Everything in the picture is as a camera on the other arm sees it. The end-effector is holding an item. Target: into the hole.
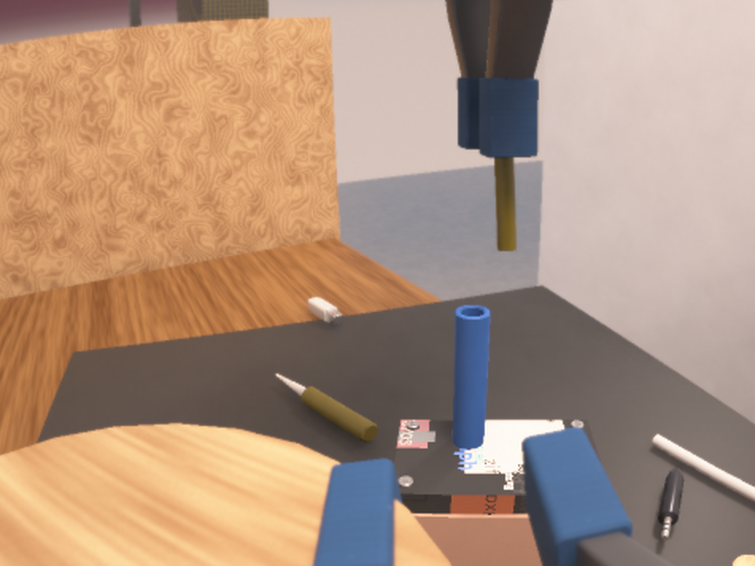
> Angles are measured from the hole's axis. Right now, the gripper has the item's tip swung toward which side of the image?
Right
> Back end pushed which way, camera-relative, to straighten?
Toward the camera.
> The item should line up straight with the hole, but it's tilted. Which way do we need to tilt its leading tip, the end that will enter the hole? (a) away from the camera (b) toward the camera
a
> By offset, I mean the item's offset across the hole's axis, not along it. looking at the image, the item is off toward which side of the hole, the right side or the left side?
the right side
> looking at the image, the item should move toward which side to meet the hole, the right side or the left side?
the left side
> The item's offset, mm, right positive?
12 mm
